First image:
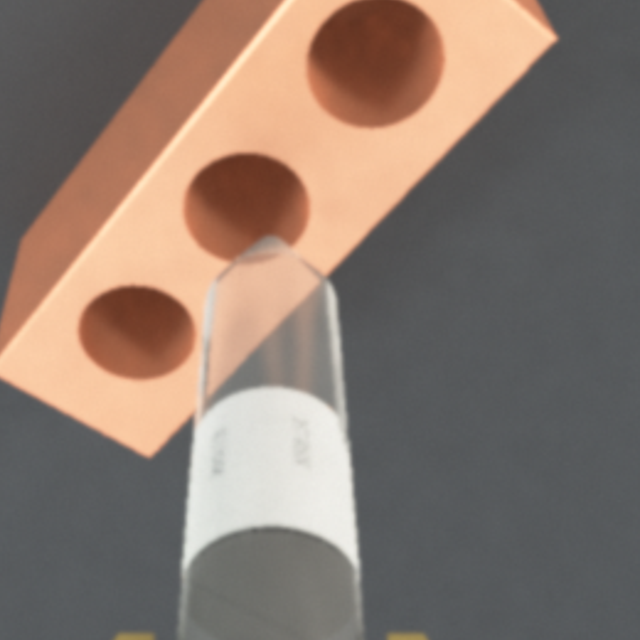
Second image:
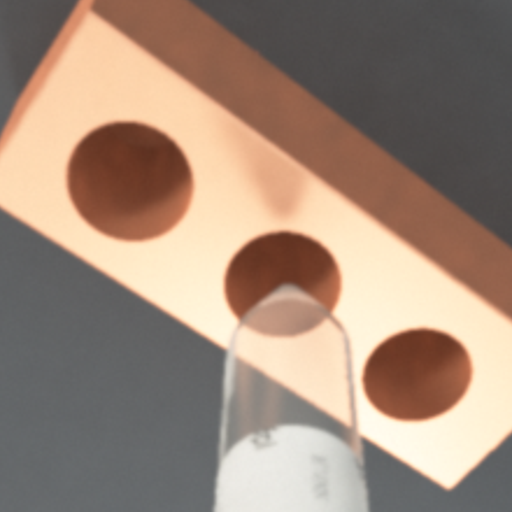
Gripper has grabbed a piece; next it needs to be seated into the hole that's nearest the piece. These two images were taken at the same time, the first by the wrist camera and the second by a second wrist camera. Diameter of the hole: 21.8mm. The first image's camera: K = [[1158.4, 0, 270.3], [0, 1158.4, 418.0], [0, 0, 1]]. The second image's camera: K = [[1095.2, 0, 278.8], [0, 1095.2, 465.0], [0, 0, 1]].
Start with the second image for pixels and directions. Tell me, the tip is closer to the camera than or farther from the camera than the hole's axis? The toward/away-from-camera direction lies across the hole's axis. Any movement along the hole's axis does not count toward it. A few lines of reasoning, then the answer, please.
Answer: The second image: tip at (288, 297), hole at (282, 286)
The first image: tip at (270, 249), hole at (246, 210)
Let g be the gap along the axis, d the offset away from the second image's camera, and s the offset to the right in the second image
s ≈ 0.9 mm
In the second image it looks 2.0 mm out along the axis: 0.46 g + 0.89 d = 2.0
In the first image it looks 3.8 mm across the axis (right is positive): -1.0 d + 0.04 s = 3.8
Solving: g = 11.6 mm, d = -3.8 mm
Answer: Closer
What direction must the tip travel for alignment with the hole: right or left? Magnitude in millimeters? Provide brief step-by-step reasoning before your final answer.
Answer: Tip at (288, 297), hole at (282, 286)
Gap along the axis ≈ 11.5 mm
Pushed straight in, it lands at (286, 267)
Its miss has a component of 5.0 px right
Scale that way ≈ 5.51 px/mm
Offset = 5.0 / 5.51 = 0.9 mm
Answer: 0.9 mm left
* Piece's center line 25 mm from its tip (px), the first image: (270, 336)
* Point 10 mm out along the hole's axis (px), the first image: (247, 241)
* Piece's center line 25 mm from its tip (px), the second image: (289, 379)
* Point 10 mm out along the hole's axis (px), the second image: (284, 312)
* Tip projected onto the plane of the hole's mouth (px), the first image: (268, 213)
